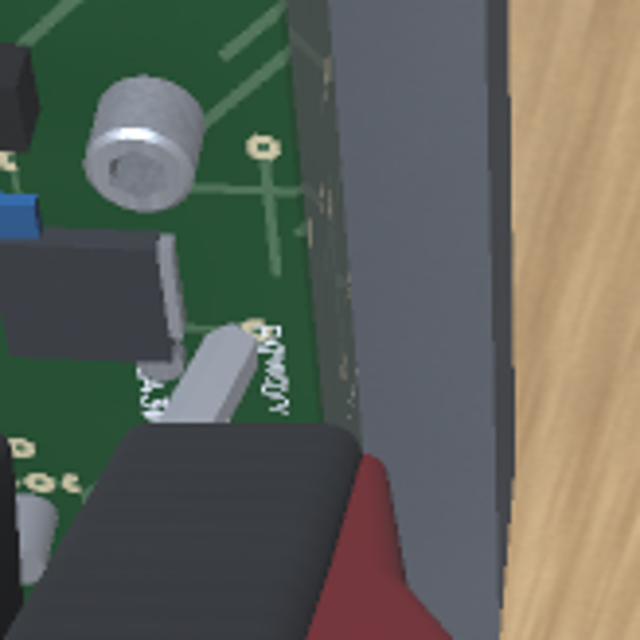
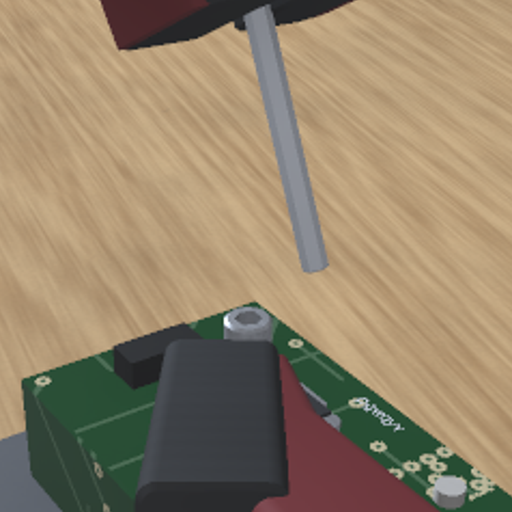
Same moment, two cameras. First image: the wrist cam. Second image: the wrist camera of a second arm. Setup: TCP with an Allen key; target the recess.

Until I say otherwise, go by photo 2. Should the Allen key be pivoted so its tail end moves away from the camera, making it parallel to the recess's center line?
no
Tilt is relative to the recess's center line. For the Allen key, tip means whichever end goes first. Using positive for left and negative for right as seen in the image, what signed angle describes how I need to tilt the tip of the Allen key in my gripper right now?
15°
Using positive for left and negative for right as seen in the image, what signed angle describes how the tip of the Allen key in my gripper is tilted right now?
-15°
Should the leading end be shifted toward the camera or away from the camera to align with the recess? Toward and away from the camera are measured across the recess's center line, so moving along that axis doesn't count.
away
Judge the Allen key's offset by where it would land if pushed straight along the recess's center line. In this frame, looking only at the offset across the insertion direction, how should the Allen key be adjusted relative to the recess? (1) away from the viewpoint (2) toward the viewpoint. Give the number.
1
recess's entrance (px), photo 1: [138, 175]
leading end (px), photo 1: [233, 348]
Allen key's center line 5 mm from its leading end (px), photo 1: [214, 382]
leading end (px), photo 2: [316, 269]
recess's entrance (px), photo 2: [248, 318]
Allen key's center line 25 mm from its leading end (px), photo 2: [268, 60]
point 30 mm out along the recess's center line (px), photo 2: [252, 85]
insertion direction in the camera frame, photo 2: [-0.01, 0.82, 0.58]
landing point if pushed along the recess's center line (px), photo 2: [313, 324]
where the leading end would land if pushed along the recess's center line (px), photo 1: [251, 255]
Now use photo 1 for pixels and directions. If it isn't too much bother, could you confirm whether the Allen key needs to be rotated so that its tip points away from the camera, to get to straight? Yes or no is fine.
No
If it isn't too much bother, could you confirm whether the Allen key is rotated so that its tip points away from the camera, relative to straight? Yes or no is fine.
Yes
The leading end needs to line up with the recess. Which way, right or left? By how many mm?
left, 7.1 mm
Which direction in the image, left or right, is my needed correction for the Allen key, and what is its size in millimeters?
Left, 7.1 mm
